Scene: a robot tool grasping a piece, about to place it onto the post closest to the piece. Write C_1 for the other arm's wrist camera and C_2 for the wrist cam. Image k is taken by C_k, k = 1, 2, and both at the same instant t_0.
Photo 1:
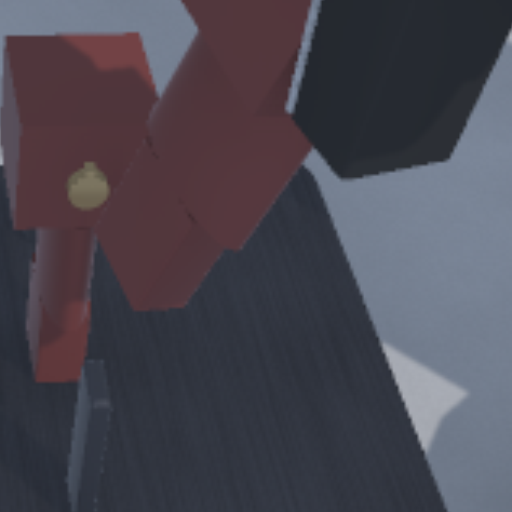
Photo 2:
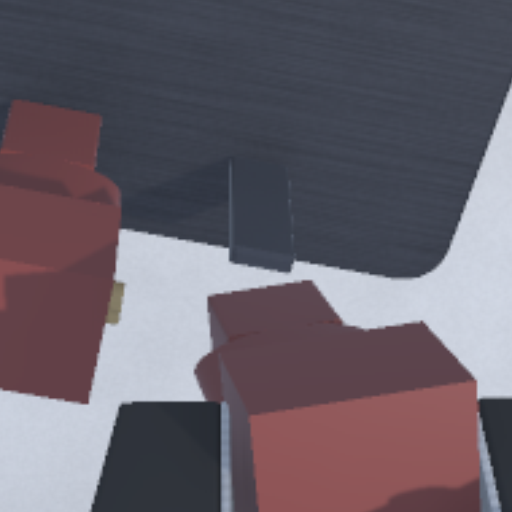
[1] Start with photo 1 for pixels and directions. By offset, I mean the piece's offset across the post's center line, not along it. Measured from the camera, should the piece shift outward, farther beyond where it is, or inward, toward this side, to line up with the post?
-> Inward
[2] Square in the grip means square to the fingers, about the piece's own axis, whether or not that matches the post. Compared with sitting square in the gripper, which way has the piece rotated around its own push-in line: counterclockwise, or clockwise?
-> It has rotated counterclockwise, by 5 degrees.
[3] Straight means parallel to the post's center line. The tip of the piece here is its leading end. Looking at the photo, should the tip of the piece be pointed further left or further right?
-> It should be pointed further right.
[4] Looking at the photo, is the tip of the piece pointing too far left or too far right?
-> It's pointing too far left.
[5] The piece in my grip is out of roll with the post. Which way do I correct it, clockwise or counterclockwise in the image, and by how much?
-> Clockwise, by 17°.
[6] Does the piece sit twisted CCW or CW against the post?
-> It sits twisted 17° CCW.
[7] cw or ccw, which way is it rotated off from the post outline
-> ccw
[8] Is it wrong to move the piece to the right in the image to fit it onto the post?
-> Yes
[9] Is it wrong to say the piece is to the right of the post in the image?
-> No
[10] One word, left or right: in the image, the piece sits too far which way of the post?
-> right
